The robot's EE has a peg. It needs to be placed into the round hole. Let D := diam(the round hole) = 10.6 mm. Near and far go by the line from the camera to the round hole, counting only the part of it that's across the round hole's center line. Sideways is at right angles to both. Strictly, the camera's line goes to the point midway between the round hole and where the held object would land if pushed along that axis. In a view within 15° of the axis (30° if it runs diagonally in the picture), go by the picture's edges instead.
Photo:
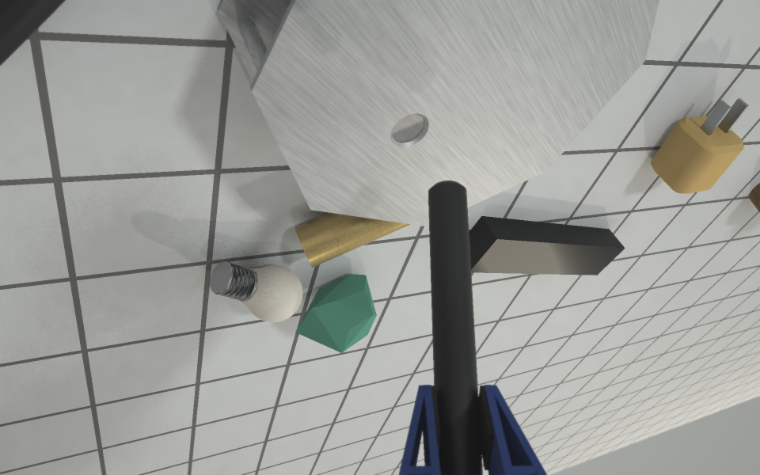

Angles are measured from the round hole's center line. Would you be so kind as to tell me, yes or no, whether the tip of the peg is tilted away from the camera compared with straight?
No
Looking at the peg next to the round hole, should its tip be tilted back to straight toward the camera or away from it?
Its tip should be tilted back away from the camera.
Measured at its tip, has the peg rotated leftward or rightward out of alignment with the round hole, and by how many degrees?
Rightward, 27°
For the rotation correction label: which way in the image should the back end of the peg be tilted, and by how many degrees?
Right, 27°
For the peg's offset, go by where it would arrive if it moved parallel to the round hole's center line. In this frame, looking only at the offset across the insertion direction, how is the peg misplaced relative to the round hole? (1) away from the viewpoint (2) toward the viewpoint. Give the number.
2
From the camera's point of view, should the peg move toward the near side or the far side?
Toward the far side.
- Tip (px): [447, 186]
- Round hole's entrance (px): [409, 130]
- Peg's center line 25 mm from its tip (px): [450, 274]
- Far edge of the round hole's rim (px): [416, 140]
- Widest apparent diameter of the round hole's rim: 36 px
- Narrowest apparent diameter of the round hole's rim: 24 px
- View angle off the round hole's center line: 47°
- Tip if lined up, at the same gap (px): [447, 189]
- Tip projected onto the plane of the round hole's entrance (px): [409, 128]
